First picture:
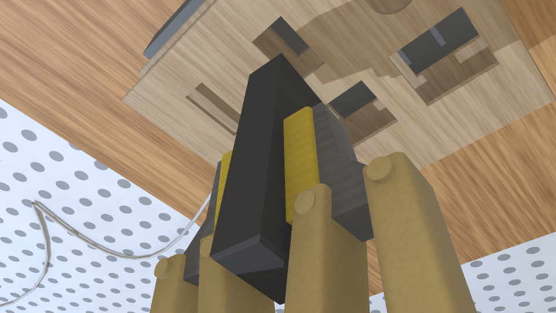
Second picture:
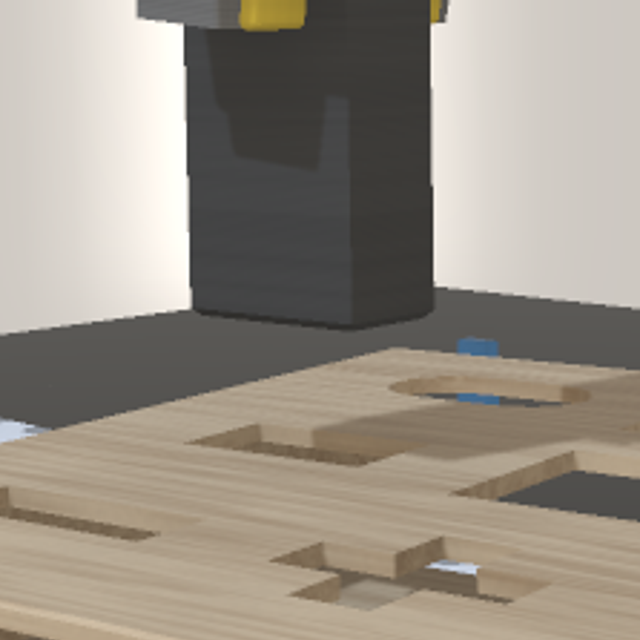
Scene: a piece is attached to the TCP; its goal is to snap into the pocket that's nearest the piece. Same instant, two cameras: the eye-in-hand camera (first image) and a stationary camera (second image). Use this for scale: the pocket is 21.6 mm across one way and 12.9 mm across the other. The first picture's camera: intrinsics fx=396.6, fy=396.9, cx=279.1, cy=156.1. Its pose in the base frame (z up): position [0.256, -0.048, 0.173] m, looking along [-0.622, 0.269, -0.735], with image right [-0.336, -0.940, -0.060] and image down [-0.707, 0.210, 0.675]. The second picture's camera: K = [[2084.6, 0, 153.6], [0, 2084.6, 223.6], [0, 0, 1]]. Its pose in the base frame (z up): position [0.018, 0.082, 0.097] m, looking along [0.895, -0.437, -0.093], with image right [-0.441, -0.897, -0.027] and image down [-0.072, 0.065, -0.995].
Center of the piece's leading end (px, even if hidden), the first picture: (286, 87)
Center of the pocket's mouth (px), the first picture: (289, 52)
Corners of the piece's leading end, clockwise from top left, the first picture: (253, 73), (281, 55), (318, 99), (291, 115)
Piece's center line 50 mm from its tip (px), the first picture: (275, 212)
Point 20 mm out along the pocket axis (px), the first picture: (286, 85)
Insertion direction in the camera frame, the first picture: [0.06, -0.67, 0.74]
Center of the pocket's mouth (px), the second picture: (305, 443)
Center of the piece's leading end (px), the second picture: (310, 317)
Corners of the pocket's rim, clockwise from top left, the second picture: (182, 443), (259, 422), (431, 444), (357, 467)
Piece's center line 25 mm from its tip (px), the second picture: (305, 62)
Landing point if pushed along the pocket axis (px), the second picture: (313, 452)
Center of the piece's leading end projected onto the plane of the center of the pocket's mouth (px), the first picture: (288, 65)

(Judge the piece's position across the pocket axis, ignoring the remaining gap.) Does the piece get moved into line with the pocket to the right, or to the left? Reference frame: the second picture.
left

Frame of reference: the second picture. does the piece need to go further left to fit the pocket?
yes

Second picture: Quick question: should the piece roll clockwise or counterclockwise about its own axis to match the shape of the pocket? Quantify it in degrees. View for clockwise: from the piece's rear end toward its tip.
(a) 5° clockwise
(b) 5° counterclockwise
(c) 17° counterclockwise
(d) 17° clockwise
b

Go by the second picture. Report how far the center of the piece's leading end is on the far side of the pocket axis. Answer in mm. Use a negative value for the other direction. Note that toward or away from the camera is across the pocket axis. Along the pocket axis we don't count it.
-4.5

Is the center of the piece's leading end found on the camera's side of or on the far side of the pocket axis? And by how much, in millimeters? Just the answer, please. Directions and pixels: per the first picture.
Far side, 4.5 mm

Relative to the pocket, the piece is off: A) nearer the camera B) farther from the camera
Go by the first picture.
B
